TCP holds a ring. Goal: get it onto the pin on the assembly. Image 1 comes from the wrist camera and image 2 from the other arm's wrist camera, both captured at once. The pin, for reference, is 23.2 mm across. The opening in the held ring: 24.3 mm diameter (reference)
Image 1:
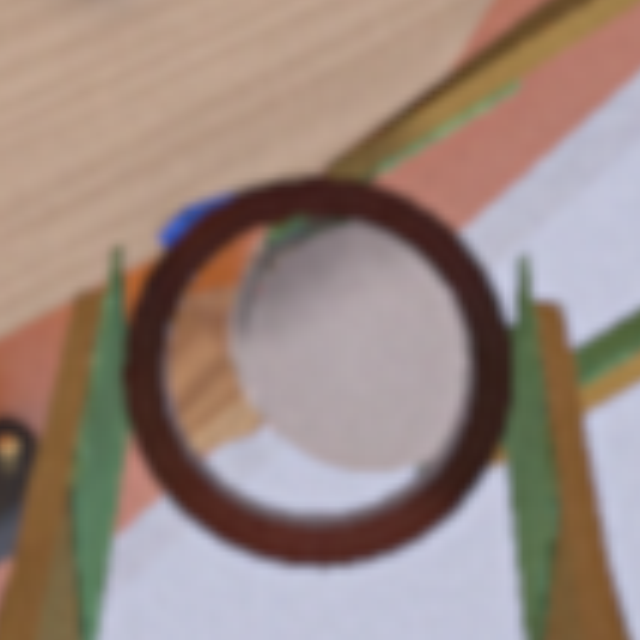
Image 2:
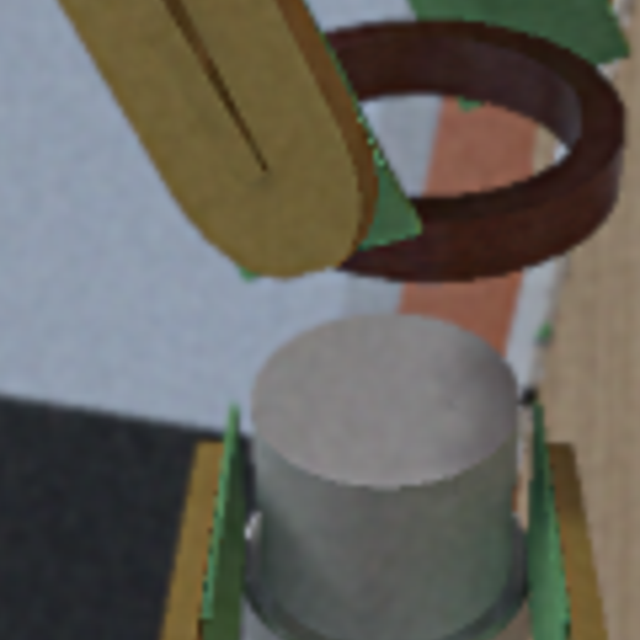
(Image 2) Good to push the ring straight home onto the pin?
No. Shift the ring 3.2 mm to the left and 4.2 mm toward the viewer. Then push it straight on.
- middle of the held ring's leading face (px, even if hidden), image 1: (317, 364)
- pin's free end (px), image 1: (371, 348)
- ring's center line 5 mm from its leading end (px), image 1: (317, 370)
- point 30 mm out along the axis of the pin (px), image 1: (387, 384)
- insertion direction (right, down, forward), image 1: [0.01, 0.01, 1.00]
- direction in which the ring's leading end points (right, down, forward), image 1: [0.02, 0.01, 1.00]
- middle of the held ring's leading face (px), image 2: (425, 172)
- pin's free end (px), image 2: (385, 394)
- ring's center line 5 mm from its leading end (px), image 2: (426, 118)
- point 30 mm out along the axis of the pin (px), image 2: (385, 86)
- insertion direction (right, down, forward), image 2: [0.00, 0.79, 0.61]
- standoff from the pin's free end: 19.8 mm
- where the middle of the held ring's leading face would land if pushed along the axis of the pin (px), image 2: (422, 363)
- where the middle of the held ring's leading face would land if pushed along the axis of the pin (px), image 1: (313, 343)

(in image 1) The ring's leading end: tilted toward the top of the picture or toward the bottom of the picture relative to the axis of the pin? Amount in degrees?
0 degrees

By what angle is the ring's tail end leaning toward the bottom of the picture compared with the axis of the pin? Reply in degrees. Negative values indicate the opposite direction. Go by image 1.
0
